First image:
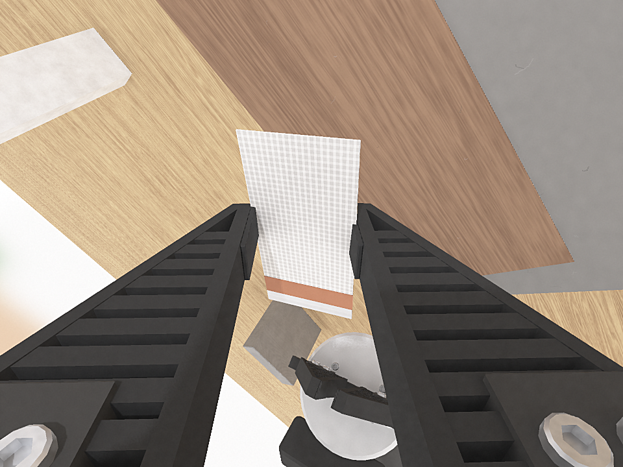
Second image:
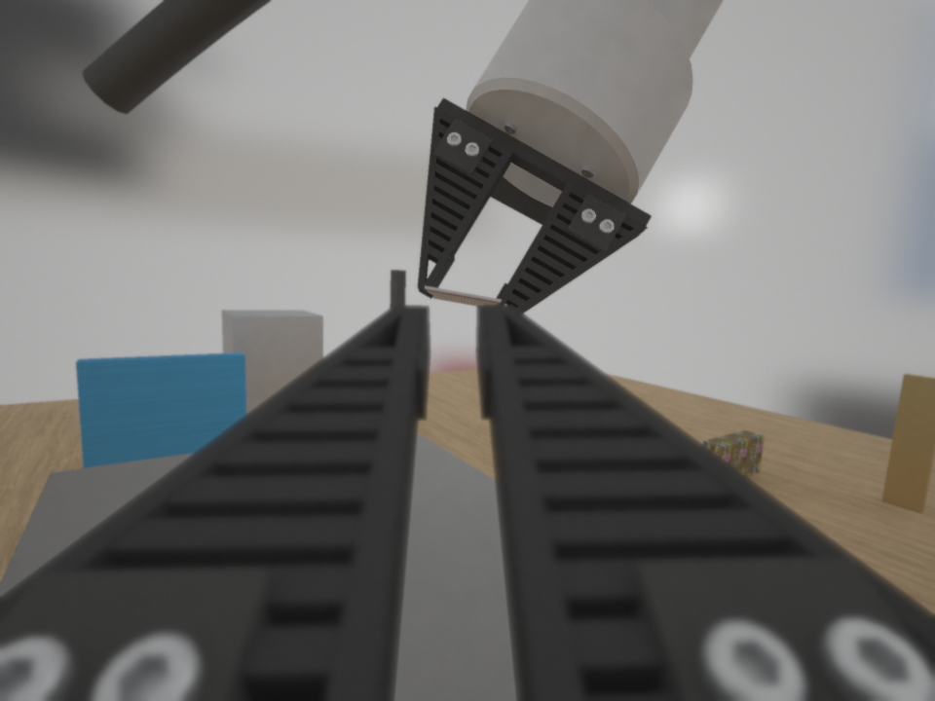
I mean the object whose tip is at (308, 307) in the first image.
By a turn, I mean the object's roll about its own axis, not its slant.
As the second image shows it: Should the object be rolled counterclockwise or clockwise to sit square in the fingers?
clockwise
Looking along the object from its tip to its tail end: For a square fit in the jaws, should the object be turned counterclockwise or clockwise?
clockwise
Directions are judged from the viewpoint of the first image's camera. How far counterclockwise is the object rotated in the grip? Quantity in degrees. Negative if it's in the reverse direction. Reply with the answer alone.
-20
